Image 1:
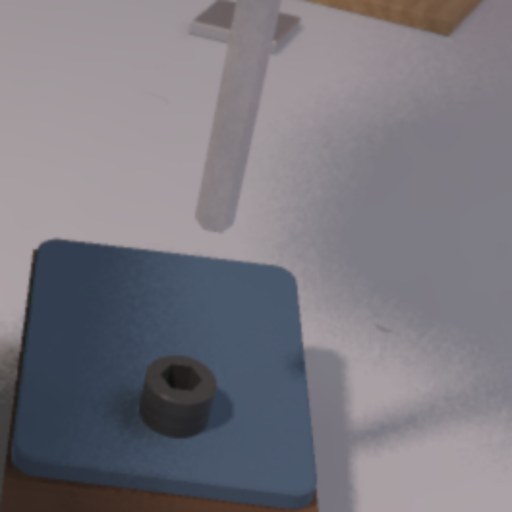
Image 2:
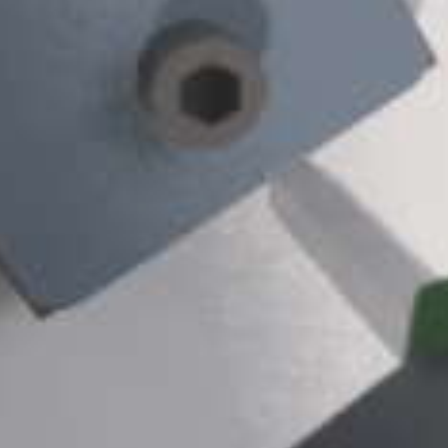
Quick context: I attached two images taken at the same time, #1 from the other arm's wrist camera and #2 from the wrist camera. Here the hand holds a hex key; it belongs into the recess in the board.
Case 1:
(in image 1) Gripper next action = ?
Twist the hex key 6 degrees counterclockwise, as seen from its rear end. Then slide it straight in.
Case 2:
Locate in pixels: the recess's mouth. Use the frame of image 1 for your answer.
(181, 377)
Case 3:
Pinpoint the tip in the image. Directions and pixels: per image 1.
(213, 222)
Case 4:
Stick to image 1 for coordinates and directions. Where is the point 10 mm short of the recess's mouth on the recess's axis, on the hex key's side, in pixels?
(191, 326)
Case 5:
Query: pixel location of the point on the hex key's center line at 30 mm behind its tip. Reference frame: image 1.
(252, 30)
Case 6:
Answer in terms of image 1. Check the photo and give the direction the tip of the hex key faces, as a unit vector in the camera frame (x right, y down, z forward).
[-0.07, 0.81, 0.58]
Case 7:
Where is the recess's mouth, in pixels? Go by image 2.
(211, 94)
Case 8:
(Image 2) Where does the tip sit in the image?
(298, 187)
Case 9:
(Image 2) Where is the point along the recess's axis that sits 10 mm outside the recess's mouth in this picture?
(237, 122)
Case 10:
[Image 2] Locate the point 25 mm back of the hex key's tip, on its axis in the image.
(405, 302)
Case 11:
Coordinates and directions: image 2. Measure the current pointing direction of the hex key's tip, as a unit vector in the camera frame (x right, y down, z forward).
[-0.42, -0.24, 0.87]
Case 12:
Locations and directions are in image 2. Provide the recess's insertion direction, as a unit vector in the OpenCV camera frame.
[-0.43, -0.25, 0.87]
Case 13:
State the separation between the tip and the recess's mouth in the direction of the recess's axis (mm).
29.0 mm
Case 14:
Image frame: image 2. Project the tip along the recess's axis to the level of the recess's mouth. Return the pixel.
(211, 94)
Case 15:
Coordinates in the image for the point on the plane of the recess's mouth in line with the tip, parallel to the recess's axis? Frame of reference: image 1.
(181, 377)
